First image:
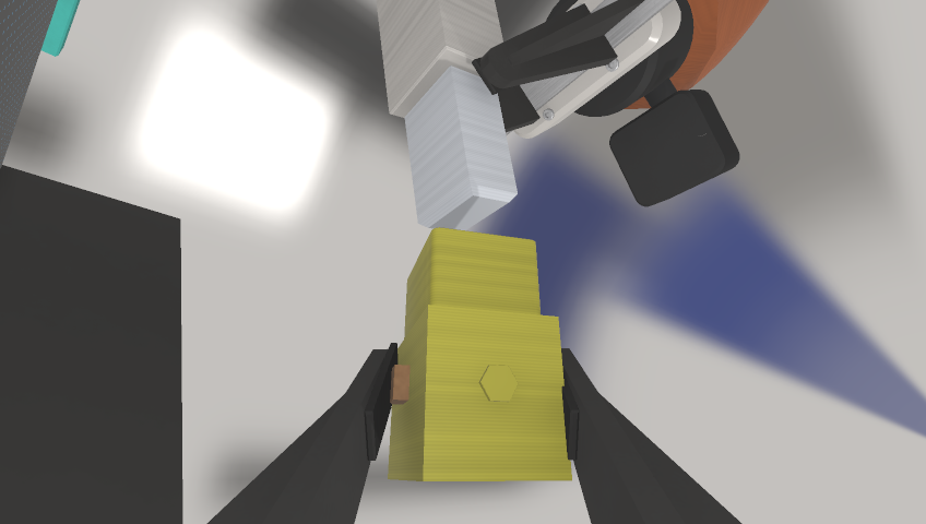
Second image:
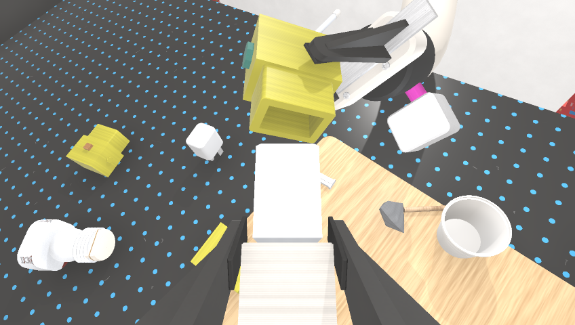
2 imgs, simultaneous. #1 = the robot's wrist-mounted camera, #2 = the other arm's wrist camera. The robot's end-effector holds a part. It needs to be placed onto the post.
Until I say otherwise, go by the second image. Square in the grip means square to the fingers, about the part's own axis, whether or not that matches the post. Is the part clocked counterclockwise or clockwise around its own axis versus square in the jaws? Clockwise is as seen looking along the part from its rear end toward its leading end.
Clockwise

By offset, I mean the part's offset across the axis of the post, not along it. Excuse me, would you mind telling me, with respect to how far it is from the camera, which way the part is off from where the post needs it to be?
Too far from the camera

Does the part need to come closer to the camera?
Yes.

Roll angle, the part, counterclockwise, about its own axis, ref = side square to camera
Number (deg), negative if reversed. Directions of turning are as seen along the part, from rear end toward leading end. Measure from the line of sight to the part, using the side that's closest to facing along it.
+20

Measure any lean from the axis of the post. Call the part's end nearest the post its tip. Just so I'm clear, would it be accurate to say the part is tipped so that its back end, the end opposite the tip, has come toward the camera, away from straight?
No

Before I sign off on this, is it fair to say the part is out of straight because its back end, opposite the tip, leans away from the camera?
Yes

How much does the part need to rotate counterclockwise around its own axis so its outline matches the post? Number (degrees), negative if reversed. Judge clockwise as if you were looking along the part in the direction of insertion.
-19

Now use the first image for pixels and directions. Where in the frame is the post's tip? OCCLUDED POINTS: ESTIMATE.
[467, 215]

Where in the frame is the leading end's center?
[465, 262]

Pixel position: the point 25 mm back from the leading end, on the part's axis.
[466, 357]

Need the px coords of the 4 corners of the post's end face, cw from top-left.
[428, 228], [473, 195], [508, 202], [462, 232]

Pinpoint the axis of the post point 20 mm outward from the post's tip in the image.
[478, 284]

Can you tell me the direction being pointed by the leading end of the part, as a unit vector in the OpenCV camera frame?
[0.00, -0.91, 0.41]

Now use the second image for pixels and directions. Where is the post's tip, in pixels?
[287, 148]

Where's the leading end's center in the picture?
[291, 123]

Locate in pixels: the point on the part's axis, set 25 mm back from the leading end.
[290, 83]

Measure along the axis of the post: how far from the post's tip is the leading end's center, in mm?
15 mm

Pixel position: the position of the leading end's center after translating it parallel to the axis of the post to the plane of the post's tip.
[291, 152]

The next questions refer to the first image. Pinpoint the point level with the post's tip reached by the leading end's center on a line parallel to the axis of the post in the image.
[457, 211]

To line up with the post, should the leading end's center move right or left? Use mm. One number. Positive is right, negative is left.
+2

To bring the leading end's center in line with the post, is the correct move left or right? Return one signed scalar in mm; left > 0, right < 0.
-2

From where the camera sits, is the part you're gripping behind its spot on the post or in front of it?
In front
